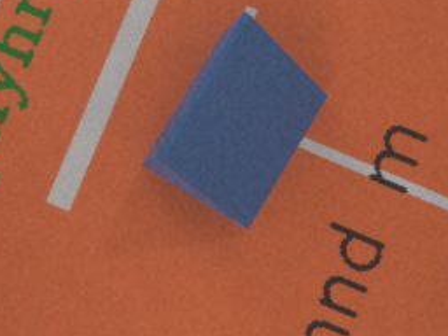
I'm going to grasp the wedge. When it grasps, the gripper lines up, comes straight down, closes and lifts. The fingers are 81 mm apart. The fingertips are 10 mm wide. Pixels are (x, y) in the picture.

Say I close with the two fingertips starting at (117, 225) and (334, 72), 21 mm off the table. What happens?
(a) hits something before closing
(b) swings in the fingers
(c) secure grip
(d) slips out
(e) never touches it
d
